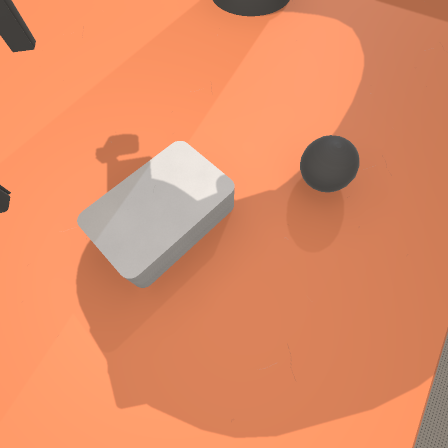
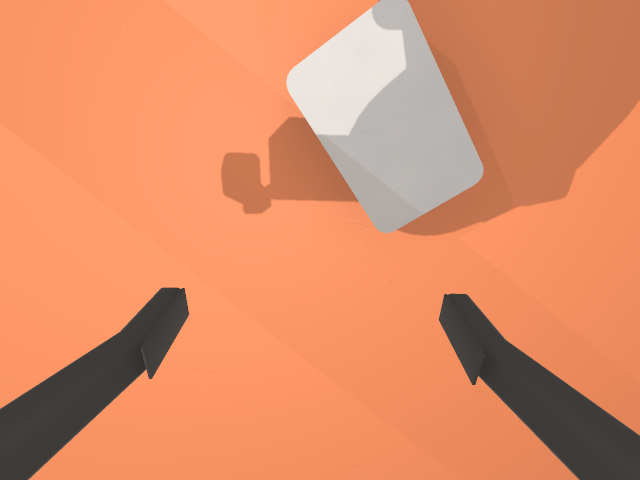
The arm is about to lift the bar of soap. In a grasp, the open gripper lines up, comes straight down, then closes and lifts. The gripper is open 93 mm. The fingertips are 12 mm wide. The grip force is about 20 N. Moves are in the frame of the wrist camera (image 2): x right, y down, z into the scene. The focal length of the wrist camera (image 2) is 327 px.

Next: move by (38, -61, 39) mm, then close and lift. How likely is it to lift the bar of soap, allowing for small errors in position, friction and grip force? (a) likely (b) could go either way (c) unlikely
a
